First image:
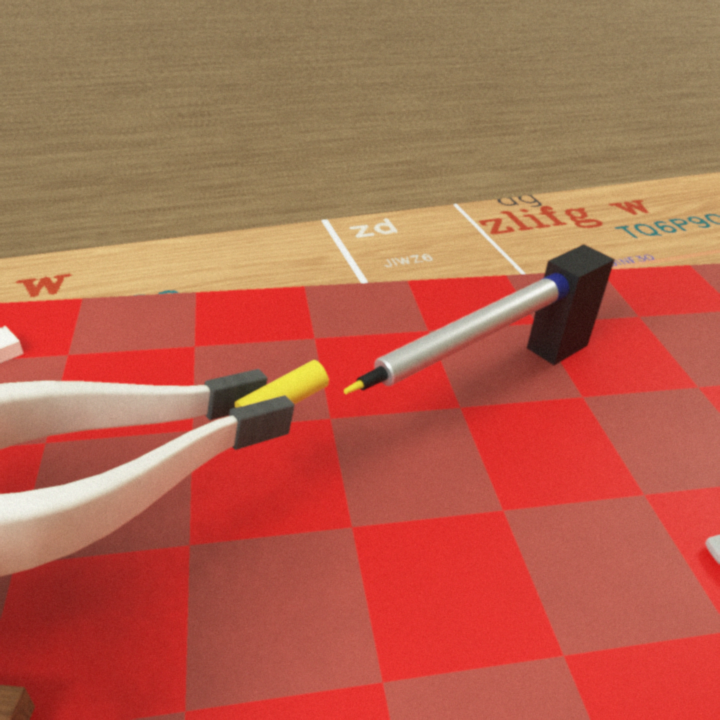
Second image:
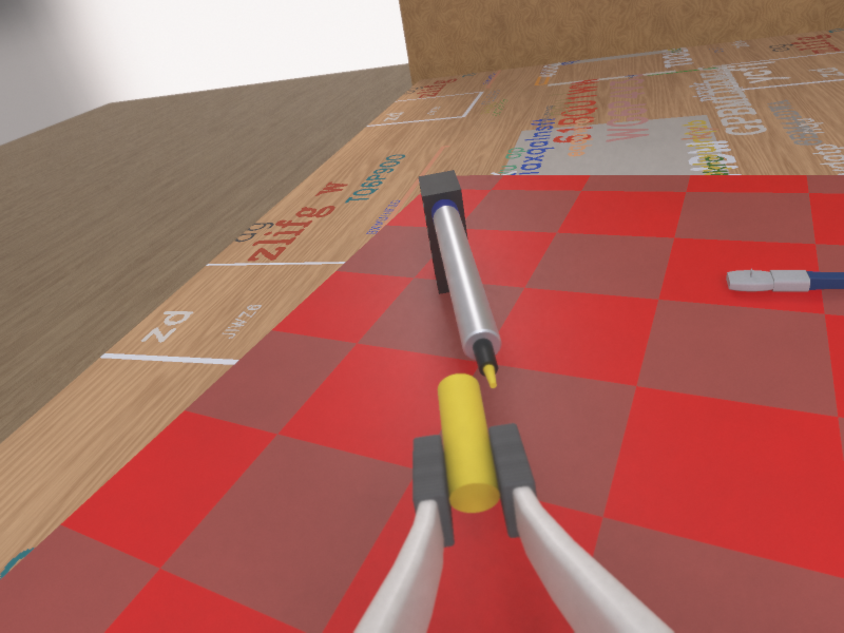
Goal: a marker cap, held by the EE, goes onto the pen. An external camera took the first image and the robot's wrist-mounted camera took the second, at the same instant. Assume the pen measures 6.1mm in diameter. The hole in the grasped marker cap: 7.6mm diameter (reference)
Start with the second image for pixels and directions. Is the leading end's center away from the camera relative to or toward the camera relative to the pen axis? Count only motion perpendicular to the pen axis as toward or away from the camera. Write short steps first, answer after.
The second image: leading end at [458, 388], pen at [493, 385]
The first image: leading end at [320, 373], pen at [345, 391]
Let g be the gap along the axis, d the offset away from the second image's camera, and s the offset to the right in the second image
s ≈ -9.2 mm
In the second image it looks -1.7 mm out along the axis: 0.64 g + 0.77 d + 0.03 s = -1.7
In the first image it looks -10.3 mm across the axis (down is positive): 0.71 d + 0.7 s = -10.3
Solving: g = 4.3 mm, d = -5.4 mm
Final answer: Toward
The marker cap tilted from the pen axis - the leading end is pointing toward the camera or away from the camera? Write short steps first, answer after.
If it were straight, the marker cap would be seen about 39° from end-on
It's seen about 46° from end-on
Its tail end leans 46 - 39 = 7° away from the camera, so its leading end points toward the camera
Final answer: Toward
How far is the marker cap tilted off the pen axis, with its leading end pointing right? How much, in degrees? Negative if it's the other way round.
2
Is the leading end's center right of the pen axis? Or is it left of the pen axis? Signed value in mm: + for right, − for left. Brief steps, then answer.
Leading end at [458, 388], pen at [493, 385]
Gap along the axis ≈ 4.4 mm
Pushed straight on, it lands at [456, 377]
Its miss has a component of 34.2 px left
Scale that way ≈ 3.72 px/mm
Offset = 34.2 / 3.72 = 9.2 mm
Final answer: -9.2
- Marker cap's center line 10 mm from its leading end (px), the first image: [298, 385]
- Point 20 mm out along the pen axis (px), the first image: [301, 413]
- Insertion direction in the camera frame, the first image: [0.77, -0.37, 0.51]
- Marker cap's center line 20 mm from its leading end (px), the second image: [467, 449]
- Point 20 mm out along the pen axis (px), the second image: [507, 437]
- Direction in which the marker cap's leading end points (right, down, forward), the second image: [-0.05, -0.63, 0.78]
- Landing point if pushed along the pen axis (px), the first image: [329, 368]
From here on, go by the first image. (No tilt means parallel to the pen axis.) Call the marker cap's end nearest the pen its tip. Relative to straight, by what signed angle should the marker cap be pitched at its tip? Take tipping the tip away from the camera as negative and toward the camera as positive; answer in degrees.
-6°
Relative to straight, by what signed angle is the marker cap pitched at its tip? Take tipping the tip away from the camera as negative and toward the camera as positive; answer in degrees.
+6°
